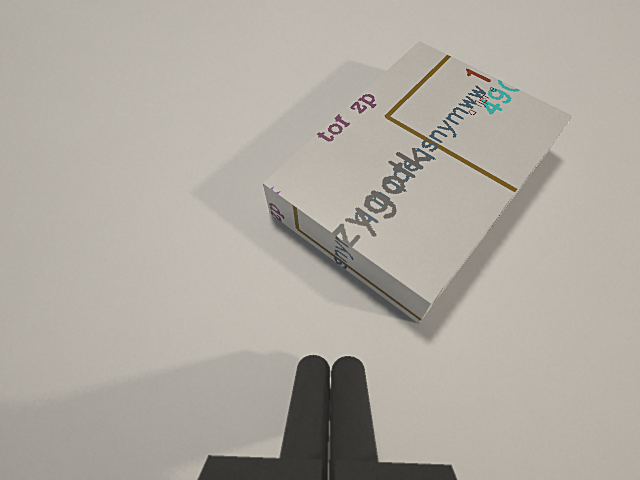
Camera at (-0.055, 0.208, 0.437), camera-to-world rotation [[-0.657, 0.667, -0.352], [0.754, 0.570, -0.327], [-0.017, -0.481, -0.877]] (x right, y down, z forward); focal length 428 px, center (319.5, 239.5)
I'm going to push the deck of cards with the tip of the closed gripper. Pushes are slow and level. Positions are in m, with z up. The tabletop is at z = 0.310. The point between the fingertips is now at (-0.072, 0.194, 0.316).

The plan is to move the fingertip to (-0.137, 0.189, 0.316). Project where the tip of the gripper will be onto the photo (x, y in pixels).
(448, 218)

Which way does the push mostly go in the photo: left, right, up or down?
up

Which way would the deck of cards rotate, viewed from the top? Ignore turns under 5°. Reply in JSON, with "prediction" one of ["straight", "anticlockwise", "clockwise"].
{"prediction": "anticlockwise"}

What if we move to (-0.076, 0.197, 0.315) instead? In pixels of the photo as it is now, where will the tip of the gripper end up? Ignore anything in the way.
(348, 379)

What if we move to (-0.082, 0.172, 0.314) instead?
(296, 308)
